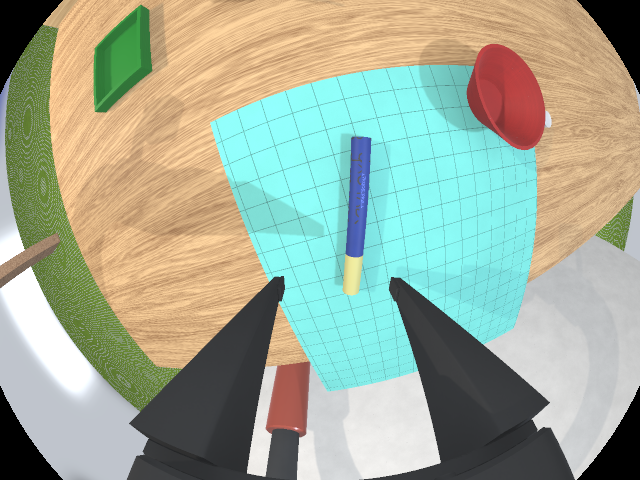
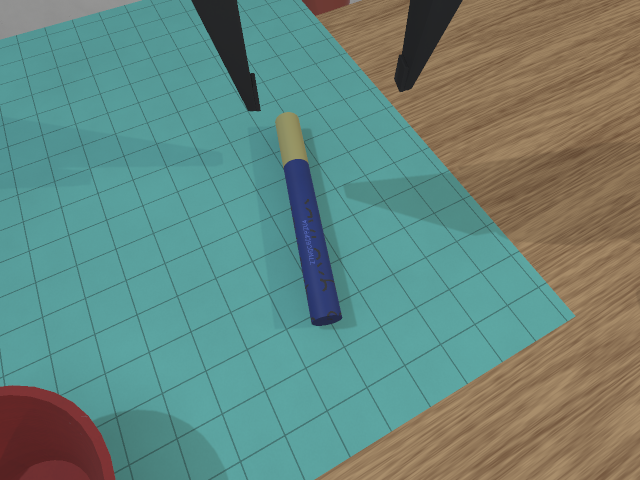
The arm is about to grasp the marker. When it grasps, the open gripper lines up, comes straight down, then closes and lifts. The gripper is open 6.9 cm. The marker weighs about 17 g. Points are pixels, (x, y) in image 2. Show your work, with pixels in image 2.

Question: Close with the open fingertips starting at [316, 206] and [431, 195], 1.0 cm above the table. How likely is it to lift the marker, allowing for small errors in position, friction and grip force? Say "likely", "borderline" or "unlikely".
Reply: Way in: a finger hits the marker at [308, 208].
Answer: unlikely
